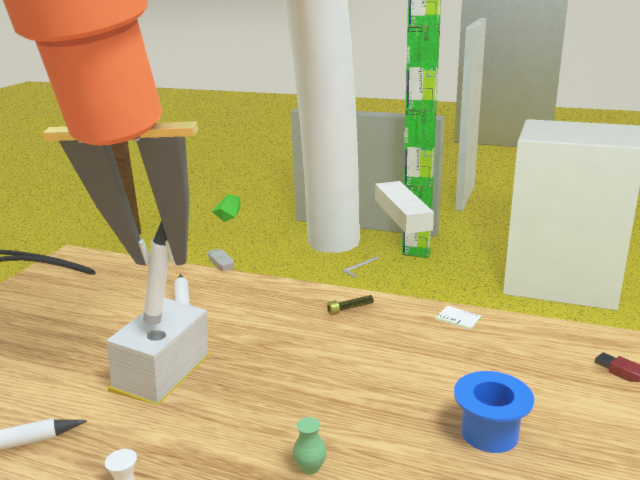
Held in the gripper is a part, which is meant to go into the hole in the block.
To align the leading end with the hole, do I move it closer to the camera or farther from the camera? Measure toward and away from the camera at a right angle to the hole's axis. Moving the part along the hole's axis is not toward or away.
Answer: closer

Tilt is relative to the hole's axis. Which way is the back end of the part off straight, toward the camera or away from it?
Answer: Toward the camera, by 3°.

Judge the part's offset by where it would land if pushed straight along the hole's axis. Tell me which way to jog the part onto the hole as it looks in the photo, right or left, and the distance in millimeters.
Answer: Right, 2 millimeters

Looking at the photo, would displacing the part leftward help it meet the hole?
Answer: No

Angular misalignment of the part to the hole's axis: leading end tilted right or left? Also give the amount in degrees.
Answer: 9° left

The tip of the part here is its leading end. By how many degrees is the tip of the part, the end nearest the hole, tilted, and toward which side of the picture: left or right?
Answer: 9° to the left
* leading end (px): (152, 320)
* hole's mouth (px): (156, 334)
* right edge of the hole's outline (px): (165, 333)
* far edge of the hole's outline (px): (155, 329)
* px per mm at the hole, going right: 1.4
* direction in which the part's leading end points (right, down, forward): [-0.21, 0.87, 0.44]
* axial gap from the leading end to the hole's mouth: 11 mm
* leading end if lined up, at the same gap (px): (155, 322)
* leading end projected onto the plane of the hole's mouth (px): (152, 333)
